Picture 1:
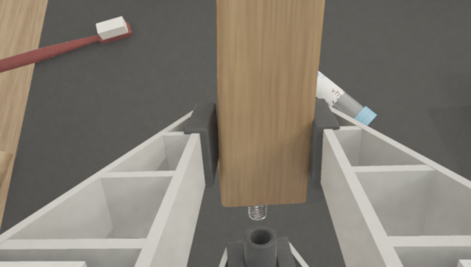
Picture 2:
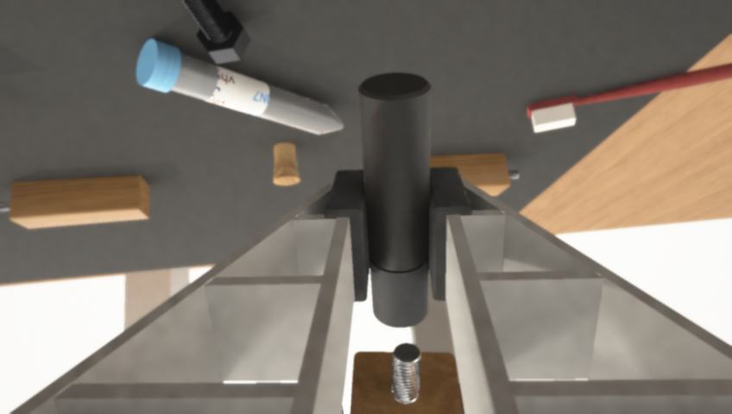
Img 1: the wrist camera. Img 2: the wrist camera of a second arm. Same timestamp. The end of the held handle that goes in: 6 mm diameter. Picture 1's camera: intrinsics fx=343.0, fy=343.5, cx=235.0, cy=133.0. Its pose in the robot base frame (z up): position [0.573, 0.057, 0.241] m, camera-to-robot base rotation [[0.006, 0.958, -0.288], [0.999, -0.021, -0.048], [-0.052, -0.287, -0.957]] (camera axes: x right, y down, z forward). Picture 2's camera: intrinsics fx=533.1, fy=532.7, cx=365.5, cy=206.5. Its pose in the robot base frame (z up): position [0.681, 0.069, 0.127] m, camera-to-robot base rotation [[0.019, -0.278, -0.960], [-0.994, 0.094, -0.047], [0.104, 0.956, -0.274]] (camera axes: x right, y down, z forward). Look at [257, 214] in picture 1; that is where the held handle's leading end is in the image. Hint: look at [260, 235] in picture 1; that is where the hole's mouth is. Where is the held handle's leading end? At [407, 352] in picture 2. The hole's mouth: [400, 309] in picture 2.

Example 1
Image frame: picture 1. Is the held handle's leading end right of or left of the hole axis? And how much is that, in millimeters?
Left, 1 mm

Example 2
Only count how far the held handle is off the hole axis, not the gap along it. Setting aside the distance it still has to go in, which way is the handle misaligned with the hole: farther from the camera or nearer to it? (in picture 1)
Nearer

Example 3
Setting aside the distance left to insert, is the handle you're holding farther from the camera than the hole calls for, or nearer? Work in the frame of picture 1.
Nearer

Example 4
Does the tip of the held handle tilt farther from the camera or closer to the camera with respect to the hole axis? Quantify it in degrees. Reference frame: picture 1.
0 degrees

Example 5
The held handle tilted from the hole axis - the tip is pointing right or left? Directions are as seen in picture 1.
Left

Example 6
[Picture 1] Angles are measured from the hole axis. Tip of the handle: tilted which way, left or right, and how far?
2° to the left

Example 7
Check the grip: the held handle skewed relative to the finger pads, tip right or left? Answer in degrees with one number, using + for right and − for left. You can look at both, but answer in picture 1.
-4
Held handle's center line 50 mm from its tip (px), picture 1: [262, 62]
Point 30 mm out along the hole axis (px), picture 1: [259, 159]
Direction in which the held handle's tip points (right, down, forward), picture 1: [0.00, 0.91, 0.42]
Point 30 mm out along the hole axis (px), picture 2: [402, 405]
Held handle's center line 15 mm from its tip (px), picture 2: [405, 399]
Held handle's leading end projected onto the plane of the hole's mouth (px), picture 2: [406, 315]
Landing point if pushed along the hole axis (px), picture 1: [257, 239]
